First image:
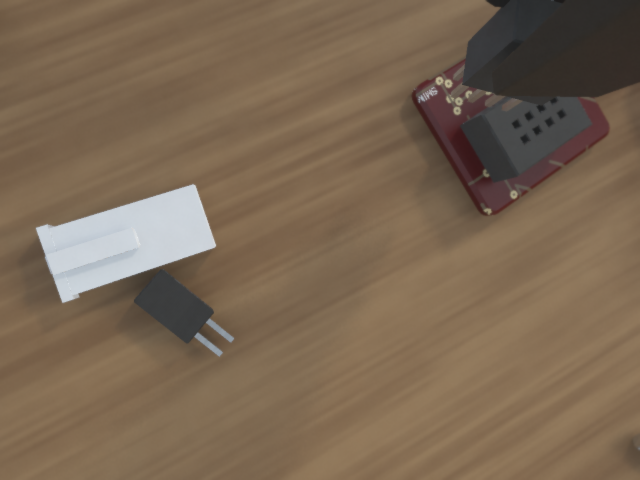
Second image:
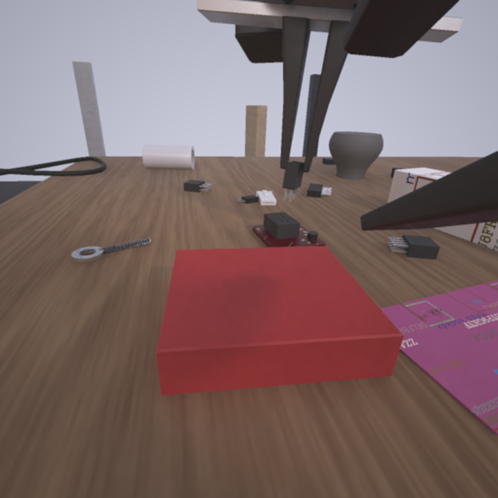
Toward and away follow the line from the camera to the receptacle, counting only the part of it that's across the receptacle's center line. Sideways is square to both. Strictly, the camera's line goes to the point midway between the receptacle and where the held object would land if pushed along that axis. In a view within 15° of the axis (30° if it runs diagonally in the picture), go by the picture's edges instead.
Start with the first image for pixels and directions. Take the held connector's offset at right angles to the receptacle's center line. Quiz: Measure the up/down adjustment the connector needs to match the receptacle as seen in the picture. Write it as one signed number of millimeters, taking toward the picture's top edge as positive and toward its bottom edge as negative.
-9.7 mm
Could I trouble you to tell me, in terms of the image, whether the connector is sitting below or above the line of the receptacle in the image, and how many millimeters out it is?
Above, 9.7 mm
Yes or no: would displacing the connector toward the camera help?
No
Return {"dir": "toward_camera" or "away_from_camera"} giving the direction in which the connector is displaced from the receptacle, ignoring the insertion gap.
{"dir": "toward_camera"}
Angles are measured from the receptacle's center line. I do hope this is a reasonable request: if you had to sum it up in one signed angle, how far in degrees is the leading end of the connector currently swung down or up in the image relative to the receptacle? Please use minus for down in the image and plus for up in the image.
-5.0°
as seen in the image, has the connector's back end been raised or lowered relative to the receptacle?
it's been raised.
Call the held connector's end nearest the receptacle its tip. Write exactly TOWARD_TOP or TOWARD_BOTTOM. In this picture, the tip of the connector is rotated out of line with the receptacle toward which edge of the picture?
TOWARD_BOTTOM
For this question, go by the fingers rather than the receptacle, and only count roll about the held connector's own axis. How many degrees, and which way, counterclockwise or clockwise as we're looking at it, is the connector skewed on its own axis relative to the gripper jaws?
13.4 degrees clockwise
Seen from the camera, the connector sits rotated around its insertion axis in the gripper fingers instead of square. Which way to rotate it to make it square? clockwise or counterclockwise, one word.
counterclockwise
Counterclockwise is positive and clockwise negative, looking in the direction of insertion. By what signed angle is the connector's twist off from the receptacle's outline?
-44.1°
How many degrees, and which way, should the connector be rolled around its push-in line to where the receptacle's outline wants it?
44.1° counterclockwise.
